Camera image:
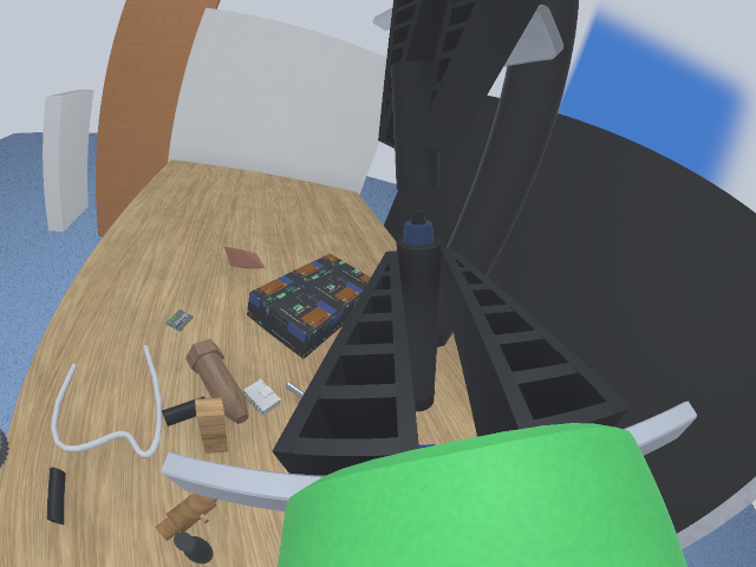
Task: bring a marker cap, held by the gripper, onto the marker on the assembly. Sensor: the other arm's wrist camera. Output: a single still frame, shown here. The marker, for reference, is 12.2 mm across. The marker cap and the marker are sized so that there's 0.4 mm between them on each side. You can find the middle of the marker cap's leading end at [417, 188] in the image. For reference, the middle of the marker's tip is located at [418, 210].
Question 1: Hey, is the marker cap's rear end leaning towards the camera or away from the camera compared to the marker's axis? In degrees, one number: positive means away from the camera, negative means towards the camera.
0
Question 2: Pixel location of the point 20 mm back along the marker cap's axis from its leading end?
[416, 137]
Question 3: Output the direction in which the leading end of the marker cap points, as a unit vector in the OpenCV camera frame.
[0.05, 0.90, 0.43]
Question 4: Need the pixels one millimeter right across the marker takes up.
2.6
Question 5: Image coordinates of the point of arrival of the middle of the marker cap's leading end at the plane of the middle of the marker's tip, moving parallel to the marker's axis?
[418, 210]
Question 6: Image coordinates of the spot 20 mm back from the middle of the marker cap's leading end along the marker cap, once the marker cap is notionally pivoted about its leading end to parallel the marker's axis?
[416, 137]
